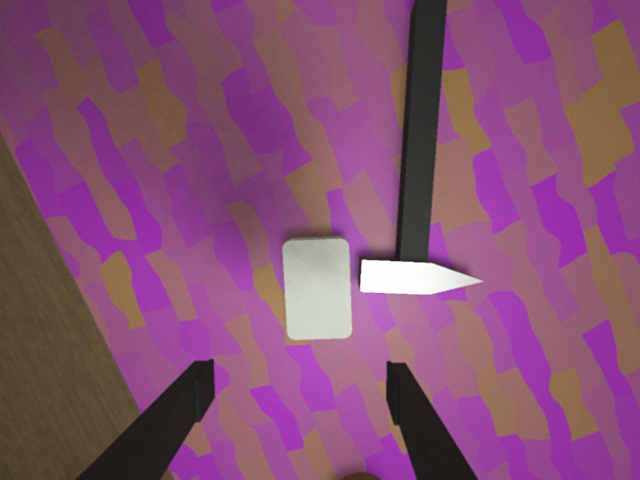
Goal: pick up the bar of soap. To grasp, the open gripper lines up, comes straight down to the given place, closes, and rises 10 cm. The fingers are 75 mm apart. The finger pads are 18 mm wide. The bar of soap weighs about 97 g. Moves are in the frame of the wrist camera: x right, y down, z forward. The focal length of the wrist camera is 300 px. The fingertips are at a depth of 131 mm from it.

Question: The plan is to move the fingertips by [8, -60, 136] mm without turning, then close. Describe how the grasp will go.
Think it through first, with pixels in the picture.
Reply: Open fingertips: [276, 240] and [360, 240]
Their height above the table: 8 mm
Way in: clear.
The fingers overlap it by 17 mm from their tips.
Width at the pads: 55 mm
Once gripped, the pads press on it head-on.
Weight: about 97 g
Center of mass: [318, 286], 40 mm horizontally from the middle of where it's gripped
The pads can hold that.
Answer: It's held firmly, and lifts cleanly.
